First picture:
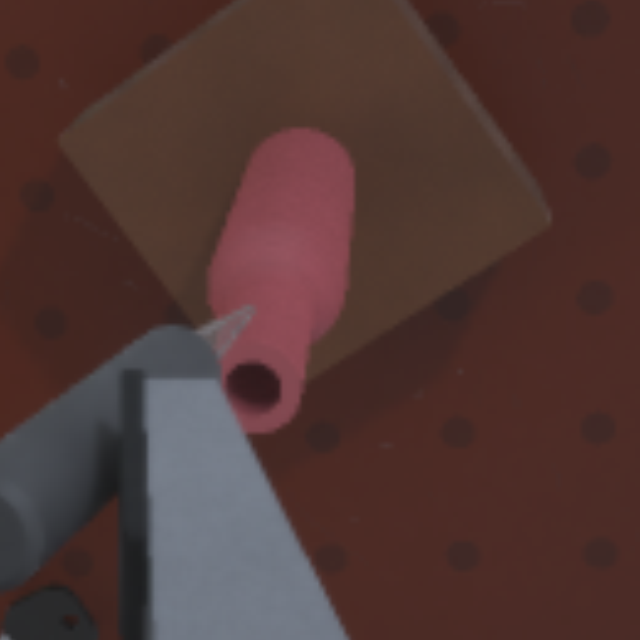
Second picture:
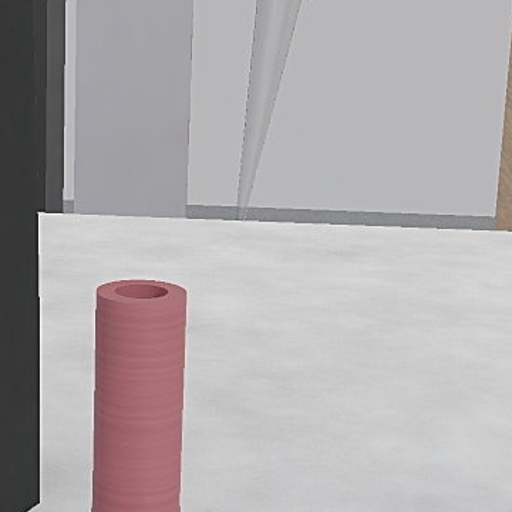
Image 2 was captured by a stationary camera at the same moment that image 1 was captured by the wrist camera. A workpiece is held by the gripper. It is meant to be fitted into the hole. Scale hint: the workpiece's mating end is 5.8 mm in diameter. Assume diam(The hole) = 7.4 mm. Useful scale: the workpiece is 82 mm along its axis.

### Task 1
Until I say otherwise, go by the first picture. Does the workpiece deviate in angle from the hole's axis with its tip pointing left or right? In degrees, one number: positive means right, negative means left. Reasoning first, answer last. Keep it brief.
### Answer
Tip at (251, 309)
50 mm back along its center line: (113, 423)
If it were straight, that would be at (209, 466)
The difference has a component of 103.5 px left
At about 10.82 px/mm, that's 103.5 / 10.82 = 9.6 mm
Its tail end leans asin(9.6 / 50) = 11° that way, so its tip points right
=> 11
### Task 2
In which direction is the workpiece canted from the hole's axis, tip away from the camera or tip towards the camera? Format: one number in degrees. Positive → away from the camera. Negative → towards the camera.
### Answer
2
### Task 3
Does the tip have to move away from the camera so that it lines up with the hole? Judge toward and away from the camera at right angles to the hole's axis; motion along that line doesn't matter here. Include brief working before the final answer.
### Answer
The first picture: tip at (251, 309), hole at (252, 388)
The second picture: tip at (239, 219), hole at (141, 291)
Let g be the gap along the axis, d the offset away from the first picture's camera, and s the offset to the right in the first picture
s ≈ -2.5 mm
In the first picture it looks -9.2 mm out along the axis: 0.34 g + 0.94 d + 0.02 s = -9.2
In the second picture it looks 9.6 mm out along the axis: 0.96 g + 0.17 d - 0.21 s = 9.6
Solving: g = 11.9 mm, d = -14.1 mm
=> Yes
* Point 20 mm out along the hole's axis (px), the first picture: (239, 445)
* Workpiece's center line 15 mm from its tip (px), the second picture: (260, 105)
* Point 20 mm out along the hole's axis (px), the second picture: (145, 146)
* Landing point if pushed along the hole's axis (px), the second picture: (236, 307)
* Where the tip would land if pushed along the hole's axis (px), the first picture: (258, 281)
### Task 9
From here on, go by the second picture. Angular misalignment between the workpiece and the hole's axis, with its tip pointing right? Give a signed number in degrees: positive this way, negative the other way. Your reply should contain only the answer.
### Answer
-8
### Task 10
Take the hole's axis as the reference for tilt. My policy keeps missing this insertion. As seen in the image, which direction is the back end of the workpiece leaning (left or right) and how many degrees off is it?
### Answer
Right, 8 degrees
